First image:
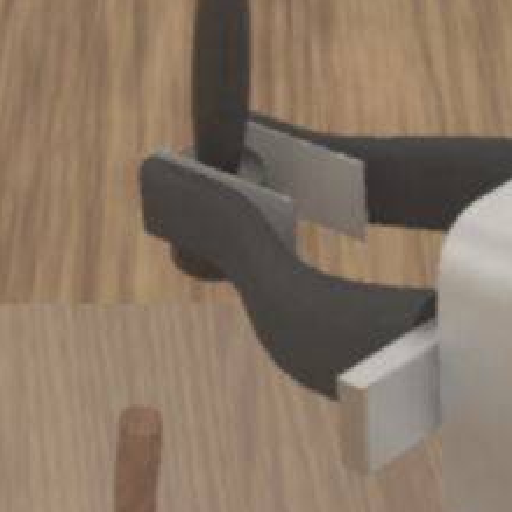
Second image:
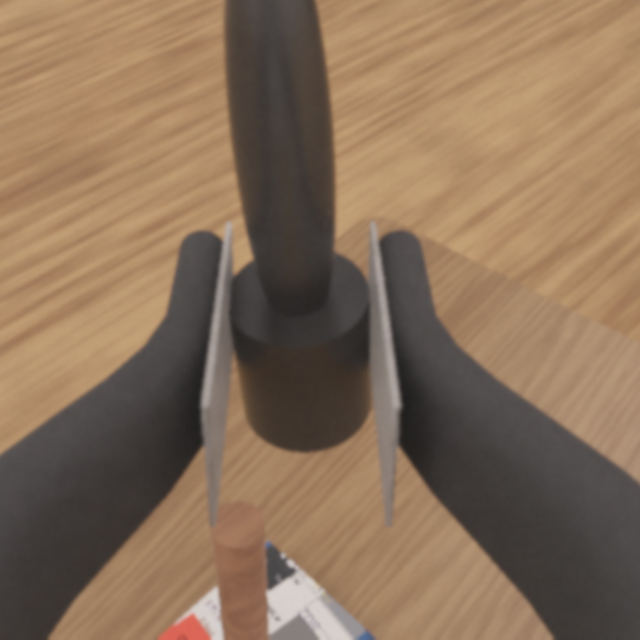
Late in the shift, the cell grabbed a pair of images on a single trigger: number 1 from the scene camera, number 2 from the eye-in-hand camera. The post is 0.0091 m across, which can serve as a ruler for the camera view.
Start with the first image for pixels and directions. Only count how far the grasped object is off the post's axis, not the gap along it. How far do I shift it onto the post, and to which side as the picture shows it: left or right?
12.3 mm to the left
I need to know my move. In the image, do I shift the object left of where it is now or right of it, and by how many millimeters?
Left of it, 12.3 mm
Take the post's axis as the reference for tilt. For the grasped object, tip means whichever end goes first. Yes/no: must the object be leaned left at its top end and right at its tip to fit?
no
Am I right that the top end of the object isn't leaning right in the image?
Yes
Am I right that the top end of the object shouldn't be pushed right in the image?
No
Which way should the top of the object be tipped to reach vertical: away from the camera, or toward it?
away
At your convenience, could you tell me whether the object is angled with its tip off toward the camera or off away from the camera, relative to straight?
Away
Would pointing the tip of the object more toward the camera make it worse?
No
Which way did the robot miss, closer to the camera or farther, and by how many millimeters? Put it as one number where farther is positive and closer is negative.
+4.6 mm
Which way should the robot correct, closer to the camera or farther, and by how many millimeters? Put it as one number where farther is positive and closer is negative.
-4.6 mm
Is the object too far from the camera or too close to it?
Too far from the camera, by 4.6 mm.
